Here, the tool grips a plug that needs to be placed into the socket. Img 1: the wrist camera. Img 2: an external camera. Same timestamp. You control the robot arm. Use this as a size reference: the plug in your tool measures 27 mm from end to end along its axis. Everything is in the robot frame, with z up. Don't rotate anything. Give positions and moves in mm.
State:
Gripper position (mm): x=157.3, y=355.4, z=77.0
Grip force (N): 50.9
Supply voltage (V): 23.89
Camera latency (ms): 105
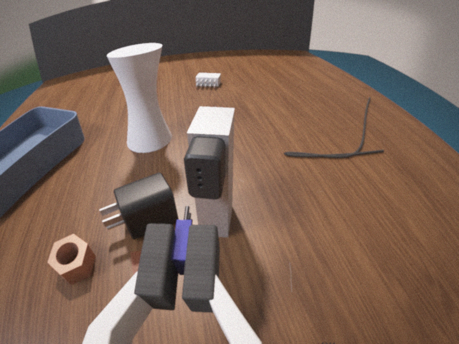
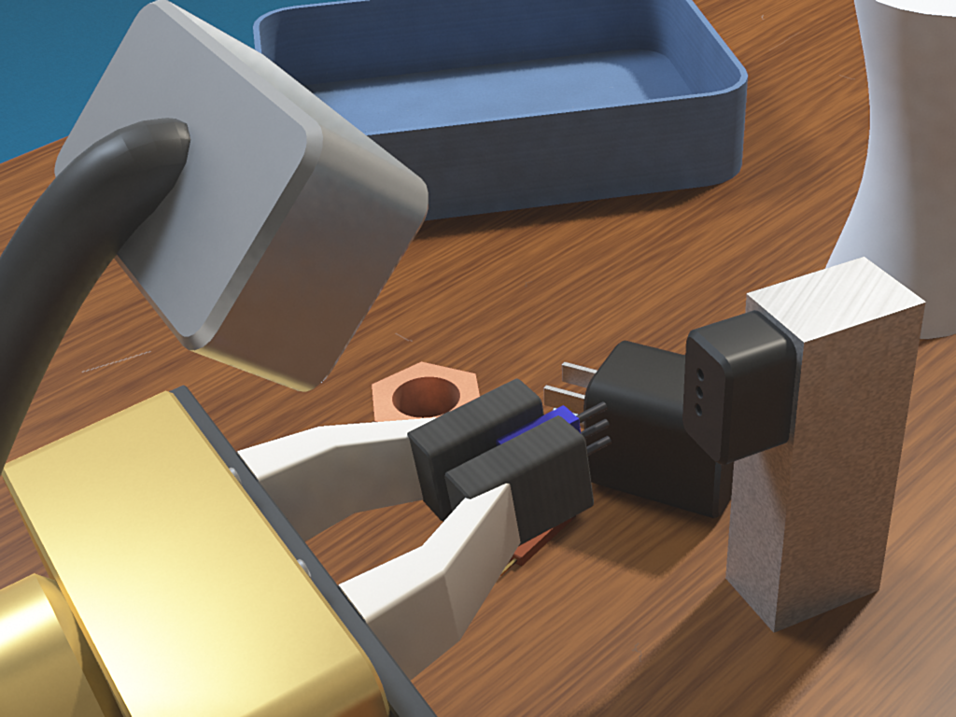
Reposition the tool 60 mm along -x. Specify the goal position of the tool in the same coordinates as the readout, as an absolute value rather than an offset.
x=97.3, y=355.4, z=77.0
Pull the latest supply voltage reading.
23.89 V
